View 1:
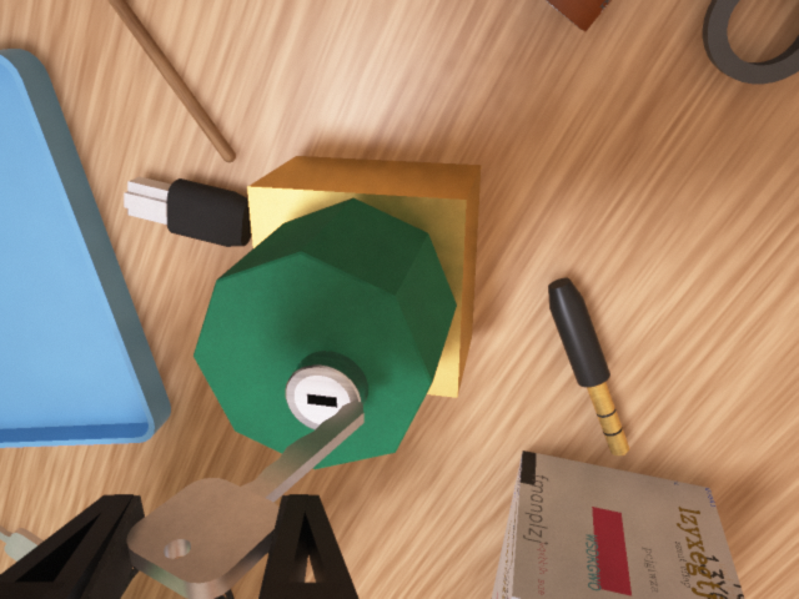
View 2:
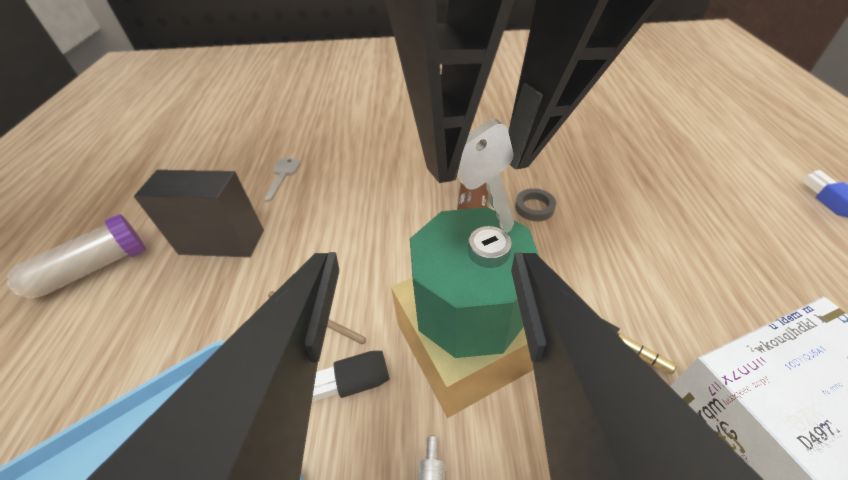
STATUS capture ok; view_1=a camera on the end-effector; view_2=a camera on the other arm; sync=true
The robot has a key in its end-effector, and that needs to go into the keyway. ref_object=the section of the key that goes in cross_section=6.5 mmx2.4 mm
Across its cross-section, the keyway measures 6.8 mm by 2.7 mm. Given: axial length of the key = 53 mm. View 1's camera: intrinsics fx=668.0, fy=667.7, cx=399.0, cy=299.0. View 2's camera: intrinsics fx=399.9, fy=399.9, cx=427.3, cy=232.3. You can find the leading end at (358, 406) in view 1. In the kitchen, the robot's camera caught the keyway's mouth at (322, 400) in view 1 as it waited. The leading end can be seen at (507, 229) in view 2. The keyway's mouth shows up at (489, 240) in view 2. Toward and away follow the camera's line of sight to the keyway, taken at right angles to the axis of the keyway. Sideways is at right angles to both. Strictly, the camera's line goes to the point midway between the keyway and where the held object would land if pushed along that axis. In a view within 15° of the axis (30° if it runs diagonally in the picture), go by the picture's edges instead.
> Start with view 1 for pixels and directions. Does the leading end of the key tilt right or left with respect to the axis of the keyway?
Right
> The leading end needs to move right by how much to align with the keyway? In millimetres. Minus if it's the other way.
-7
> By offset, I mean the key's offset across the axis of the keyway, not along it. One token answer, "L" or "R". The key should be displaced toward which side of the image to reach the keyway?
L
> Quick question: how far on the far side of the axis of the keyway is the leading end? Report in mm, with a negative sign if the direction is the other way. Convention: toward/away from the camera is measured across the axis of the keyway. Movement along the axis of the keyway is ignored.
-4
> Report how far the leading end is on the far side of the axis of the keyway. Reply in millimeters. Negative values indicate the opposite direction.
-4
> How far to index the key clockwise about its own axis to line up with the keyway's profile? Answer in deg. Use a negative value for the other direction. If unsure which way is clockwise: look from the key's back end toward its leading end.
0
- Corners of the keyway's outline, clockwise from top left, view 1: (306, 393), (337, 397), (337, 407), (307, 404)
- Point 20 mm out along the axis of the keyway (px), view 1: (289, 458)
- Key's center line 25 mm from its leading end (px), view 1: (281, 471)
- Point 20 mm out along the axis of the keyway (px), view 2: (493, 203)
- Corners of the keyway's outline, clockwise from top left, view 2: (480, 241), (495, 235), (498, 239), (484, 246)
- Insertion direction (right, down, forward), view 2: [0.04, 0.69, 0.73]
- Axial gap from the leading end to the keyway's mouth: 1 mm
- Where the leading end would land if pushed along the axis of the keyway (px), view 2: (506, 232)
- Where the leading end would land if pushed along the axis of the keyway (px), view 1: (360, 402)
